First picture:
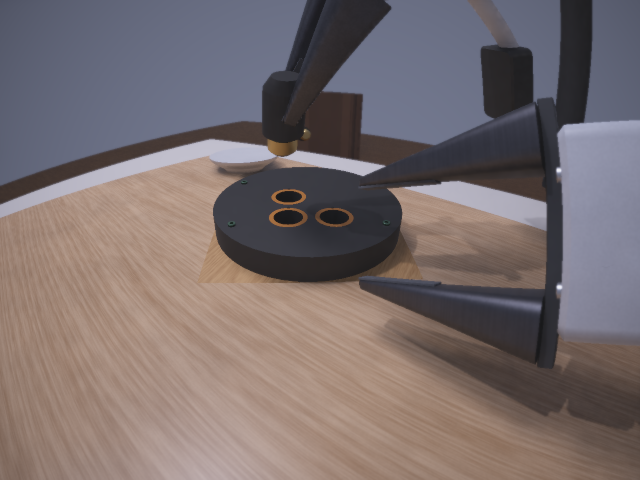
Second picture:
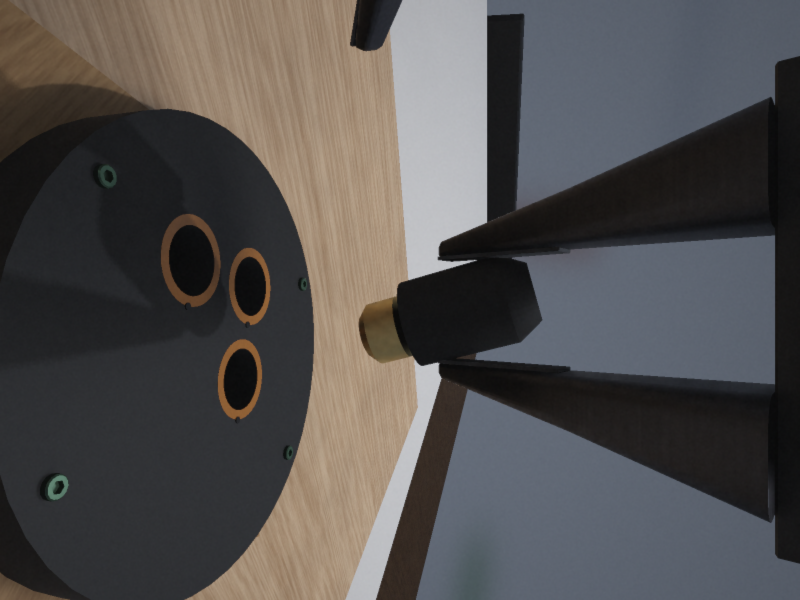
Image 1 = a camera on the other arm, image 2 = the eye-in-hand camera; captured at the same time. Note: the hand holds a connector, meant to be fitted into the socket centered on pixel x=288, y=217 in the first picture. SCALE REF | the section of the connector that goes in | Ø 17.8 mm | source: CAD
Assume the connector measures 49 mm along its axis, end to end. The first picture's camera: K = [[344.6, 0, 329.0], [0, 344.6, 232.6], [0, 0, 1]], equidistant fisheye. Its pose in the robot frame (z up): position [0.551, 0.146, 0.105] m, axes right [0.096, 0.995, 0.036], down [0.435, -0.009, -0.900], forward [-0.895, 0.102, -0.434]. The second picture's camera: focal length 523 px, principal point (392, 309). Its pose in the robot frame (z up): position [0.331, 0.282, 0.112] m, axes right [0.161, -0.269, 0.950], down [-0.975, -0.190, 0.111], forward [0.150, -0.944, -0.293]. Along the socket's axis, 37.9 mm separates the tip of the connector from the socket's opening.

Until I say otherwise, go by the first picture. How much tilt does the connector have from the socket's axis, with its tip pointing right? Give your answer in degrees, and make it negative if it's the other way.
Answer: -2
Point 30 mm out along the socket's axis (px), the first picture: (287, 172)
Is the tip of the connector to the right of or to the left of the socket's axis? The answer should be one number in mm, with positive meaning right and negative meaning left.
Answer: -3.2
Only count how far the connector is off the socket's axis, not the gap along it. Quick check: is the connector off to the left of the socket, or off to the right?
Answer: It's off to the left.
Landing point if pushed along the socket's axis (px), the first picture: (283, 206)
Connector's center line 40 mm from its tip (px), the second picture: (502, 300)
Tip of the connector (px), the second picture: (367, 335)
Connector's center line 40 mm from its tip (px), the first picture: (284, 90)
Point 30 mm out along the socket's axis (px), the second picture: (341, 285)
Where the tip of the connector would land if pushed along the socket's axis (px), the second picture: (252, 334)
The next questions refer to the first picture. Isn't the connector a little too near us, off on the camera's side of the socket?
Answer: No
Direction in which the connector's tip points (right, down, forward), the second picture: [-0.93, 0.26, 0.26]
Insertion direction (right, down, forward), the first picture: [-0.05, 0.85, 0.53]
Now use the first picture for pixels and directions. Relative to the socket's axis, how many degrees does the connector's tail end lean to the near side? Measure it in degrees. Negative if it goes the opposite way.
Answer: 15
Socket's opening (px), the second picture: (250, 286)
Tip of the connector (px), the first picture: (282, 151)
